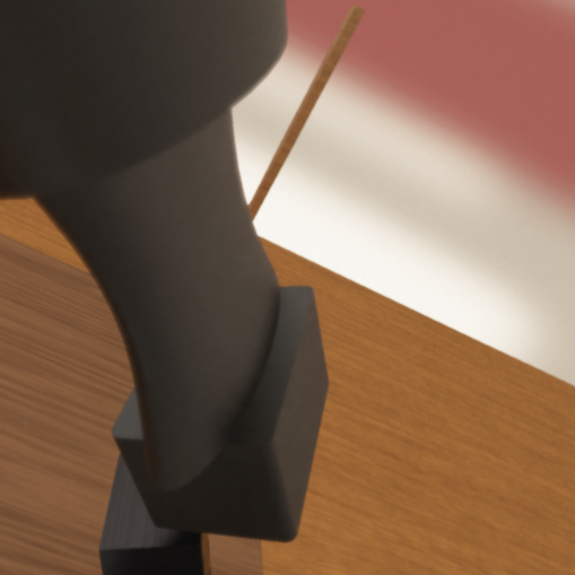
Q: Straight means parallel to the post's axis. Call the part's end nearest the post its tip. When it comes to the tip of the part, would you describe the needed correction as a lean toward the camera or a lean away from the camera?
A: Toward
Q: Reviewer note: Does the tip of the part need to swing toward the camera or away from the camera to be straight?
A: The tip needs to swing 15° toward the camera.
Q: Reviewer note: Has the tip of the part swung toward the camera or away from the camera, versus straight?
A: The tip has swung 15° away from the camera.
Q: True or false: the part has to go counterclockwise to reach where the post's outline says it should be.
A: True.
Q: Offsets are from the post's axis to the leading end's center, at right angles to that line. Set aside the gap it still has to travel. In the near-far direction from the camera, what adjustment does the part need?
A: Move it farther from the camera.
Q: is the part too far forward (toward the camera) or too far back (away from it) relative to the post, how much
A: too far forward, 1 mm
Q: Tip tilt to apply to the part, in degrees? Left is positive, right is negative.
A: +11°
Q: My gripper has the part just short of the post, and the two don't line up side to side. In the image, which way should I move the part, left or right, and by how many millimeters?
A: Left, 10 mm
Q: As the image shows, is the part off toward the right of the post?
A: Yes
